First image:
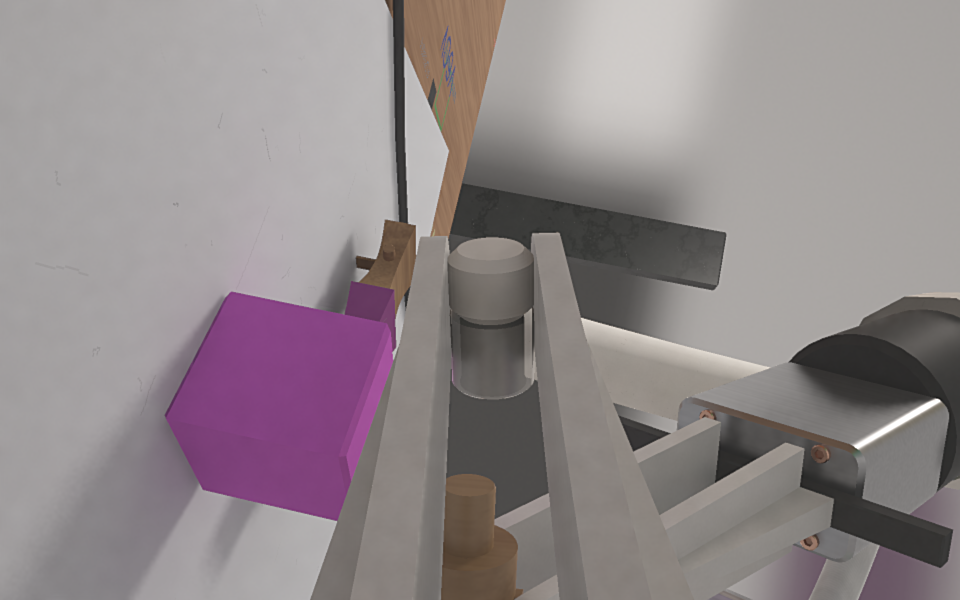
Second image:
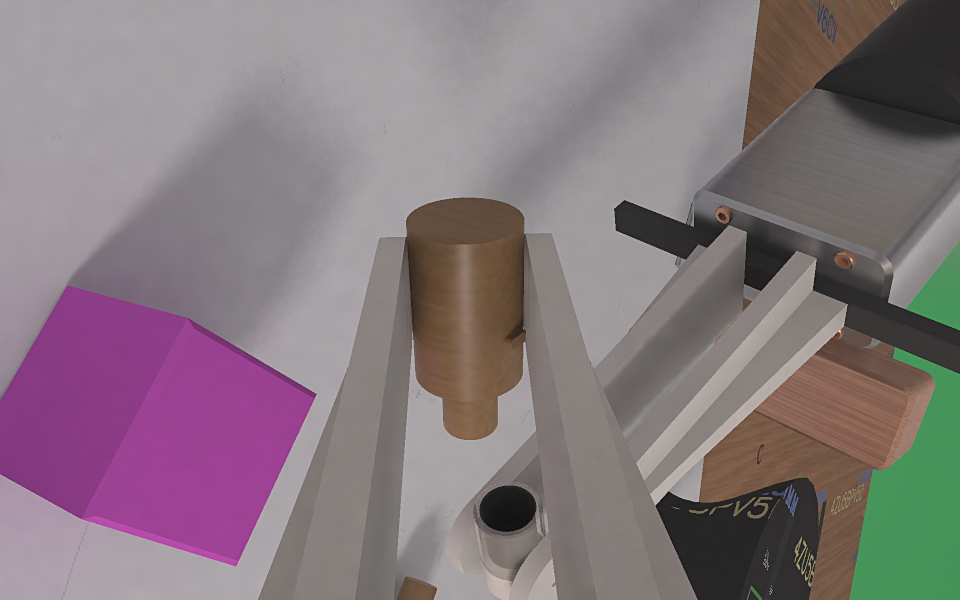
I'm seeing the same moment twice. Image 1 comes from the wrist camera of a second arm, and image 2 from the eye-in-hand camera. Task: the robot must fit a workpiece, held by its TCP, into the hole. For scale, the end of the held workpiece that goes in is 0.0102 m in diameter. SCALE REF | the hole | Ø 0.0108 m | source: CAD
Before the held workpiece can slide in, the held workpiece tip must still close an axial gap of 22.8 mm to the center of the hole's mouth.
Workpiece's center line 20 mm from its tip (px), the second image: (468, 331)
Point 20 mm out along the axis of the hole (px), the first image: (495, 477)
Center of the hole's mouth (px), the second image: (507, 508)
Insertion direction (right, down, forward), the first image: [-0.02, -0.92, -0.39]
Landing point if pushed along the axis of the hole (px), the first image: (464, 375)
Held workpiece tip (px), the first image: (468, 484)
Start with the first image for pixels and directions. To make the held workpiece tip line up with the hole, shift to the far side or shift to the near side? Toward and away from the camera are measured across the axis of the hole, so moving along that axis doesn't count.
Near side
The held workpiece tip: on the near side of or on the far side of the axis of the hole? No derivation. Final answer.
Far side
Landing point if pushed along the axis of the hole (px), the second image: (483, 501)
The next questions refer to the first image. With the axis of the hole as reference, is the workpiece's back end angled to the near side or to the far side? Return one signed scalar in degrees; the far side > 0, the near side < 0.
-11
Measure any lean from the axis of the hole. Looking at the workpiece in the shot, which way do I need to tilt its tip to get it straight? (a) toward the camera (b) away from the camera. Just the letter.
a
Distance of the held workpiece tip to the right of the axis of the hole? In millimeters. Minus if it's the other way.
-4.9
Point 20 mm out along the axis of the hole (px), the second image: (498, 440)
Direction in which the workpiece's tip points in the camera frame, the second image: [0.01, 0.88, 0.48]
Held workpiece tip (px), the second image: (470, 424)
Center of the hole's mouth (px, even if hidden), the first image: (493, 380)
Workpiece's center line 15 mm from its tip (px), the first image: (465, 559)
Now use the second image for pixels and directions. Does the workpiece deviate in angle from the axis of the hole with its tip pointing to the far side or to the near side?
Near side
